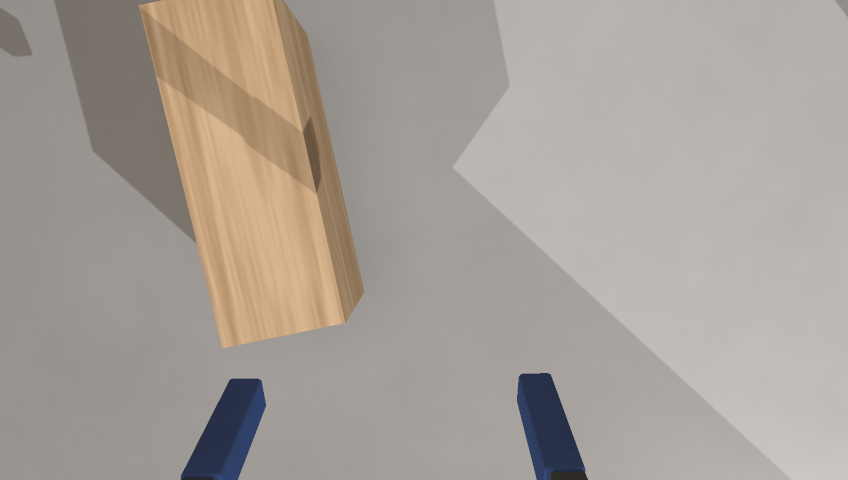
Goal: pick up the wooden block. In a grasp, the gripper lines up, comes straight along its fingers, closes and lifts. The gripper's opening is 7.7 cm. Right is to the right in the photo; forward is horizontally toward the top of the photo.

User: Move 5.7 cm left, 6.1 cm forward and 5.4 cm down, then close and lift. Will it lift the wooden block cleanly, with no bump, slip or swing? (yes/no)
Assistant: yes
